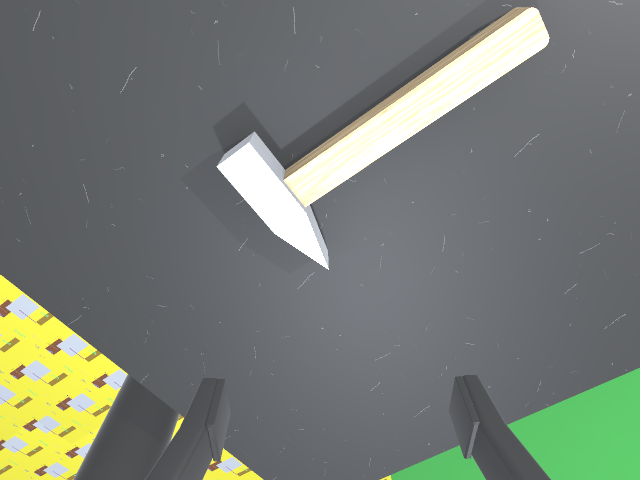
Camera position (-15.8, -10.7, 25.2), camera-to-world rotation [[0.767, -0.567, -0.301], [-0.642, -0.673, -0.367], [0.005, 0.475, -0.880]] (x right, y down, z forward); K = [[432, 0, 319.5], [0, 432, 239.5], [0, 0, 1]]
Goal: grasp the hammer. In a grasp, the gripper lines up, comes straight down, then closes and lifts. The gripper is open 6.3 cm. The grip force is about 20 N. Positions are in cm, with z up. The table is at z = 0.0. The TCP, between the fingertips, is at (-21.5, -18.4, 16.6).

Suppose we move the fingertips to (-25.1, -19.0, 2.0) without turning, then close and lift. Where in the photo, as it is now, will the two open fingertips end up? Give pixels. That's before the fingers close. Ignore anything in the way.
(235, 238) and (339, 237)

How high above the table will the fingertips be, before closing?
2.0 cm

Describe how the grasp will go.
It's held firmly, and lifts cleanly.

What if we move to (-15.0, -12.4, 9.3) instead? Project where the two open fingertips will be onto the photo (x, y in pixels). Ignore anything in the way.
(274, 36) and (464, 34)

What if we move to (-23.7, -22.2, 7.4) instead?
(281, 313) and (403, 312)

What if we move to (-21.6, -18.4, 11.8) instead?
(248, 298) and (413, 296)

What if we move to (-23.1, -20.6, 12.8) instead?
(256, 368) and (418, 366)
